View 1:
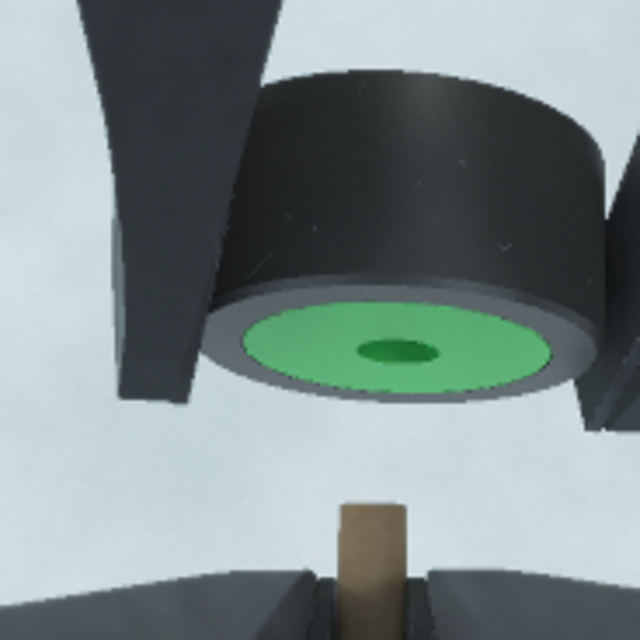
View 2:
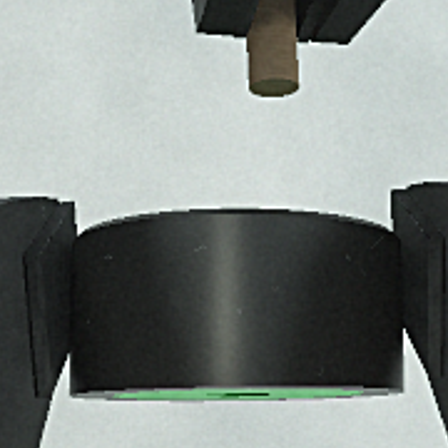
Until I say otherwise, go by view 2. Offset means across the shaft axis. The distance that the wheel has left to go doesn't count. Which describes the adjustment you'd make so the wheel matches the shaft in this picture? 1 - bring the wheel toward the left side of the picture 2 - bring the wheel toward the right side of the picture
2

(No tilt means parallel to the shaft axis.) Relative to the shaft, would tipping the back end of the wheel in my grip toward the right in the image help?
Yes

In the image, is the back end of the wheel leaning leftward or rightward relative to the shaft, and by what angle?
Leftward, 2°

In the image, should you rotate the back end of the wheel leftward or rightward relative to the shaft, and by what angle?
Rightward, 2°

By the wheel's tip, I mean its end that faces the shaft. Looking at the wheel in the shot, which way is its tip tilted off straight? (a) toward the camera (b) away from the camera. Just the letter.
a

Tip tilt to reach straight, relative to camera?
4° away from the camera.

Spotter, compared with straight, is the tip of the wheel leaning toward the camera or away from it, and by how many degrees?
Toward the camera, 4°

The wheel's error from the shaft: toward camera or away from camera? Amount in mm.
Away from camera, 9.8 mm.

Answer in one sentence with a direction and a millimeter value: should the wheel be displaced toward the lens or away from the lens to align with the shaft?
It should be displaced 9.8 mm toward the lens.
